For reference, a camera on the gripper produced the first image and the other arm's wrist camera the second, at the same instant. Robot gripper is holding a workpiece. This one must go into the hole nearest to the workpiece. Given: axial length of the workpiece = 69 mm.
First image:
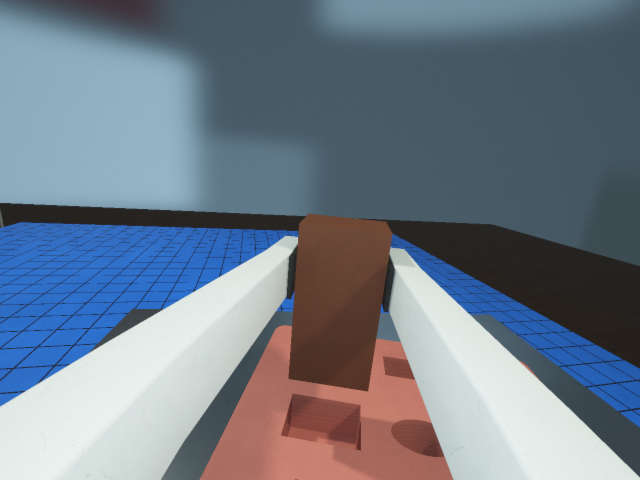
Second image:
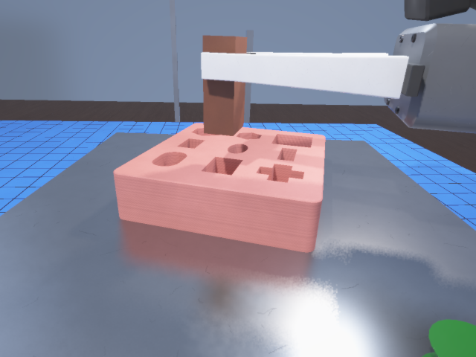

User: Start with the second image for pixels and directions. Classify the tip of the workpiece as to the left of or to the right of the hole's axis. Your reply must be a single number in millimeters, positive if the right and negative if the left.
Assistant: +0.9

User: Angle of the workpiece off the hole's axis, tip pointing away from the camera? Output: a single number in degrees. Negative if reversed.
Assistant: 0

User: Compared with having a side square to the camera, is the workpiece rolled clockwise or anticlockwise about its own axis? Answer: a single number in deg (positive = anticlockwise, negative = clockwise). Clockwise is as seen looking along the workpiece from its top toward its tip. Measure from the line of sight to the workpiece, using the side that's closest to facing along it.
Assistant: -16

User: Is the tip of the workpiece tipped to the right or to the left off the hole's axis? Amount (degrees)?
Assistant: 0°
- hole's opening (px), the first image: (323, 419)
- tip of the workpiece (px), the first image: (330, 367)
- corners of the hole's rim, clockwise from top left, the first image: (292, 393), (360, 404), (361, 450), (280, 435)
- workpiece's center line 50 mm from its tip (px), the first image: (341, 266)
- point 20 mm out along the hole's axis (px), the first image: (327, 385)
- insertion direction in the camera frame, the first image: [-0.09, 0.96, 0.26]
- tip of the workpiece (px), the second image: (224, 129)
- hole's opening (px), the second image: (223, 165)
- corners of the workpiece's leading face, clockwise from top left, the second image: (203, 133), (217, 123), (243, 125), (233, 136)
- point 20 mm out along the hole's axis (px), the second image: (223, 142)
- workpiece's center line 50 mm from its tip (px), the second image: (225, 63)
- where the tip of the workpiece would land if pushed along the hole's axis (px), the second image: (224, 165)
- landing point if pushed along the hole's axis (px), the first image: (324, 420)
